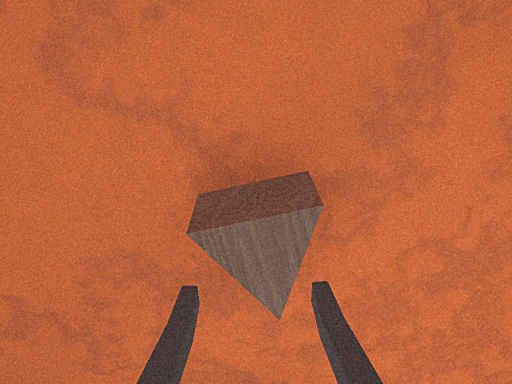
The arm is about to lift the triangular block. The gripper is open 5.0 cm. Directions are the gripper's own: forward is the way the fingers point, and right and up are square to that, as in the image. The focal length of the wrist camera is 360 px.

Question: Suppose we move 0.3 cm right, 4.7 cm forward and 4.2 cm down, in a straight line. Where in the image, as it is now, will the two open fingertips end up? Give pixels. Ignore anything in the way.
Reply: [219, 298] and [300, 295]

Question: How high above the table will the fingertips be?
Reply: 1.5 cm

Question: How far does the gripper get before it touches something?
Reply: All the way

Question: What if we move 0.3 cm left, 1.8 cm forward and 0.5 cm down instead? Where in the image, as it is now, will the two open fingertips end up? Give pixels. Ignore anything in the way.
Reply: [198, 280] and [299, 277]

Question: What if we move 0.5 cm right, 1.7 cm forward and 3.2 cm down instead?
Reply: [218, 322] and [313, 319]
